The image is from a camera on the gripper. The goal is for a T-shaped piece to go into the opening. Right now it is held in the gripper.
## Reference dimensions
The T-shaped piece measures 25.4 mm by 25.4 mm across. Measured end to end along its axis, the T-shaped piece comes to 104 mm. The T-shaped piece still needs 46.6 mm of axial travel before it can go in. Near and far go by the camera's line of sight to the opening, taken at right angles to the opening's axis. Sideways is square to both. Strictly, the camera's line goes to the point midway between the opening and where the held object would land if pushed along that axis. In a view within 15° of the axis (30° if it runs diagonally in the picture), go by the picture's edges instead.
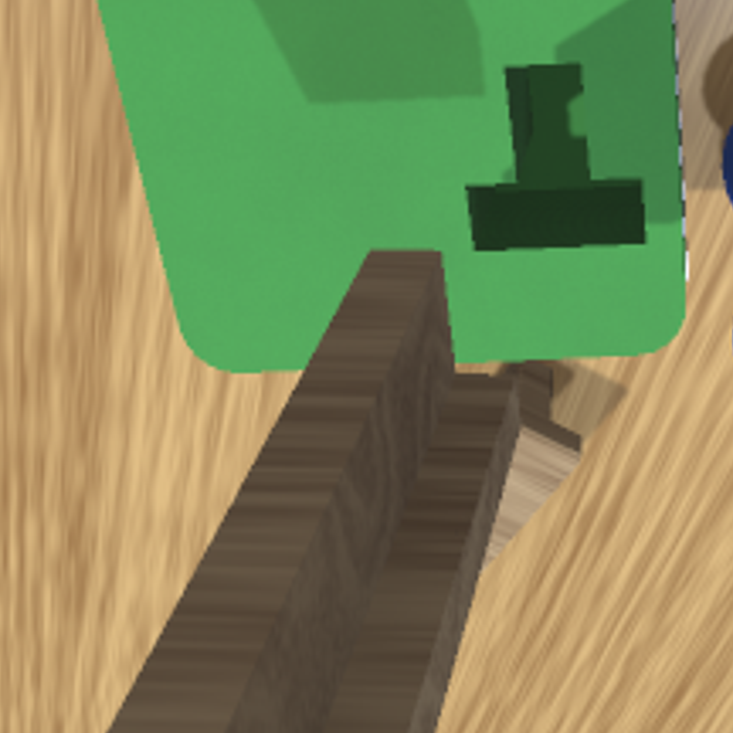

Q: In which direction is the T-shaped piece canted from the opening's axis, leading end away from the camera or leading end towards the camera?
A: towards

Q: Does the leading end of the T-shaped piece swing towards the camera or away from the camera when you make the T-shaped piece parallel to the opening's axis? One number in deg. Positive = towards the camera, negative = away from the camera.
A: -6

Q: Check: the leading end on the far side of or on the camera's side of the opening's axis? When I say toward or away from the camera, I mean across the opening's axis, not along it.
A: far side

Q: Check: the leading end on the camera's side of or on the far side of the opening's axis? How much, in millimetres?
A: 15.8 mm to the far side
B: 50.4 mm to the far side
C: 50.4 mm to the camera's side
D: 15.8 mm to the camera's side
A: A
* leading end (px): [419, 338]
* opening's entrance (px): [551, 159]
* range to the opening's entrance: 24.2 cm
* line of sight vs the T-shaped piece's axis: 29 degrees
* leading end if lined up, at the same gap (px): [526, 255]
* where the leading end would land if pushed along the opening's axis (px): [461, 230]
